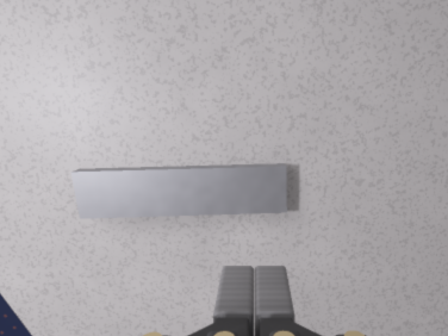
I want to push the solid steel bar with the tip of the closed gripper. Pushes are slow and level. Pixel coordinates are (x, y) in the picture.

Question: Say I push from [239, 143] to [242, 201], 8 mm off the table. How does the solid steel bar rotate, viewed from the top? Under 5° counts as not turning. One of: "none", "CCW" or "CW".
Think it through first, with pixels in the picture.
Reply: In the picture, it goes mostly down.
The center of mass is at [183, 190].
The push's line passes right of the center of mass.
Pushing down, right of the center of mass, turns it clockwise.
Answer: CW
